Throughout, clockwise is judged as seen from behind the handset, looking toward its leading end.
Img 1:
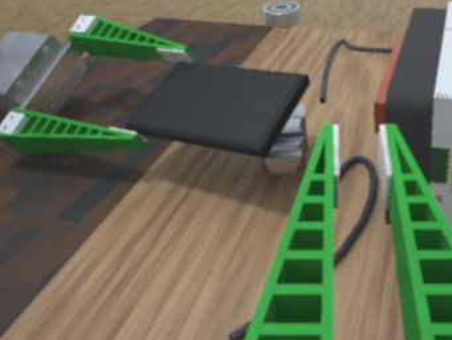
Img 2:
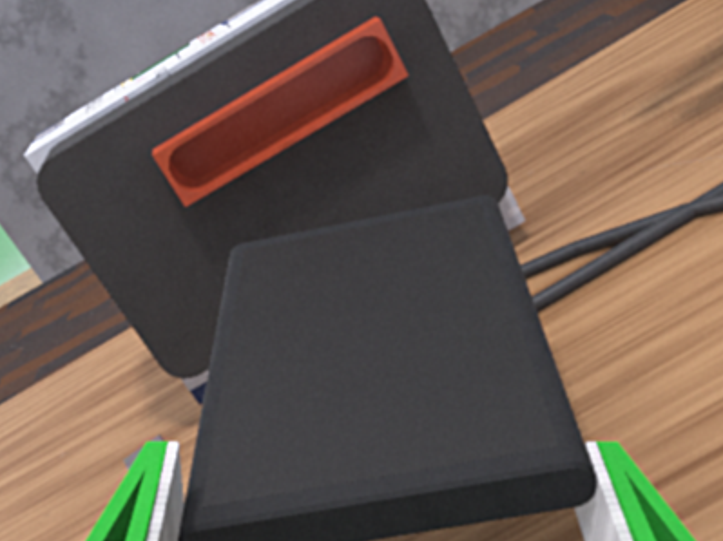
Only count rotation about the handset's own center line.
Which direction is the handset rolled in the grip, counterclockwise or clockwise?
counterclockwise
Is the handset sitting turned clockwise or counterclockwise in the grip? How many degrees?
counterclockwise, 12.2°
